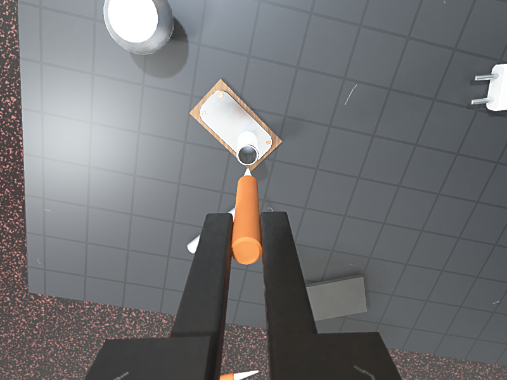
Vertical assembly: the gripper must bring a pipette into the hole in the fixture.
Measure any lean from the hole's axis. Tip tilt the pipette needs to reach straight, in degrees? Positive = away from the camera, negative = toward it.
-2°
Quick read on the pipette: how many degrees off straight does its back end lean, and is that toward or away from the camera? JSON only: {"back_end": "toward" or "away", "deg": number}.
{"back_end": "toward", "deg": 2}
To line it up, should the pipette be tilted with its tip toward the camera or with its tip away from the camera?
Tilt it 2° with its tip toward the camera.
